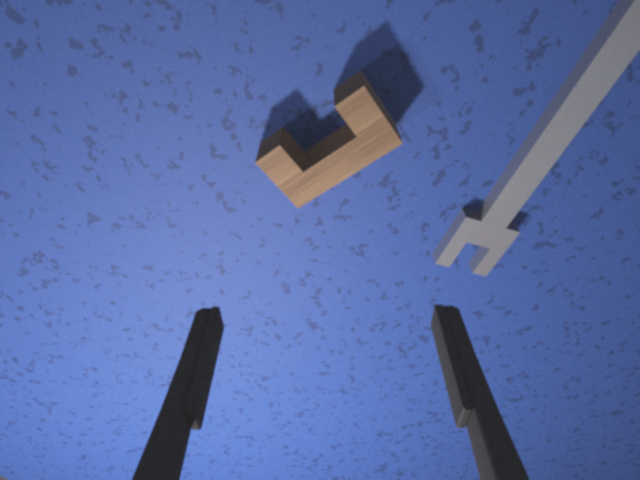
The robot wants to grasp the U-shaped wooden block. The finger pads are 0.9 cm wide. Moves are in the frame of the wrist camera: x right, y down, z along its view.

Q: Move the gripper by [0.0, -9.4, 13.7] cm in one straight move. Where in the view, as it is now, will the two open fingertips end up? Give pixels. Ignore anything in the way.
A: [273, 122] and [373, 120]

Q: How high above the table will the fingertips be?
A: 2.3 cm

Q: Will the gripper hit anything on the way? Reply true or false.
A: true
